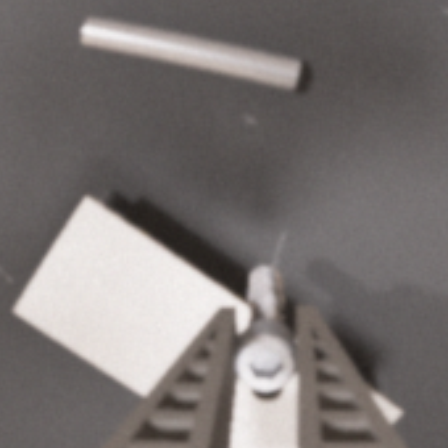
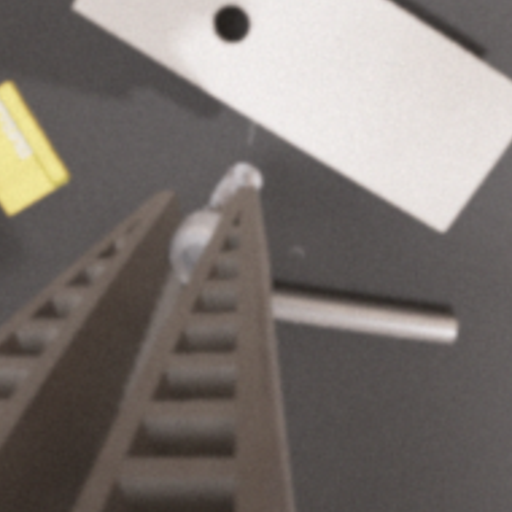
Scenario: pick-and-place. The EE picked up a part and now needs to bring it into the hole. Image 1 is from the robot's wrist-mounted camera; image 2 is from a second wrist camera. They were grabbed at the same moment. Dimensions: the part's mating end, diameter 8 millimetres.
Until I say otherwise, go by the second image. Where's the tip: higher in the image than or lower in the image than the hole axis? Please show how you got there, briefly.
Tip at (244, 179), hole at (231, 24)
Gap along the axis ≈ 6.6 mm
Pushed straight in, it lands at (249, 169)
Its miss has a component of 145.7 px toward the bottom of the picture
Scale that way ≈ 4.23 px/mm
Offset = 145.7 / 4.23 = 34.4 mm
So: Lower
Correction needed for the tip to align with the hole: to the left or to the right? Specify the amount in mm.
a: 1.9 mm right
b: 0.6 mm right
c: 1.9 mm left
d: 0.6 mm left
c
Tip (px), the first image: (266, 279)
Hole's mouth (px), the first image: (267, 387)
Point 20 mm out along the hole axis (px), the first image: (265, 428)
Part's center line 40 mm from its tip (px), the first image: (265, 361)
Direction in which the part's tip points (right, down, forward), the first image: [-0.02, -0.45, 0.89]
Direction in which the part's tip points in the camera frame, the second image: [-0.01, -0.33, 0.94]
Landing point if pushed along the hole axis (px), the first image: (267, 269)
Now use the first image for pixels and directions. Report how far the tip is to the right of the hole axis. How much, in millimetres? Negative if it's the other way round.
-1.8
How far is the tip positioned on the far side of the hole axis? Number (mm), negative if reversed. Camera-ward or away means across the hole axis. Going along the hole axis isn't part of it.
-34.4
